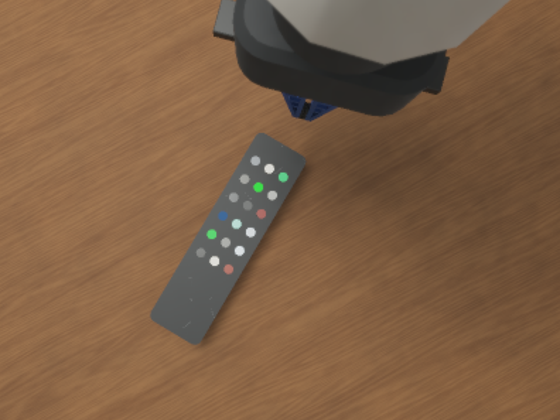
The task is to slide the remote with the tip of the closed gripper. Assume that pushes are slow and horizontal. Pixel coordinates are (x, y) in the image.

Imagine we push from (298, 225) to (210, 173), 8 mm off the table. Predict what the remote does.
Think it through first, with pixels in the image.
In the image, it goes mostly left.
The center of mass is at (229, 238).
The push's line passes above the center of mass.
Pushing left, above the center of mass, turns it counterclockwise.
Answer: It slides, and turns counterclockwise by about 40° (seen from above).
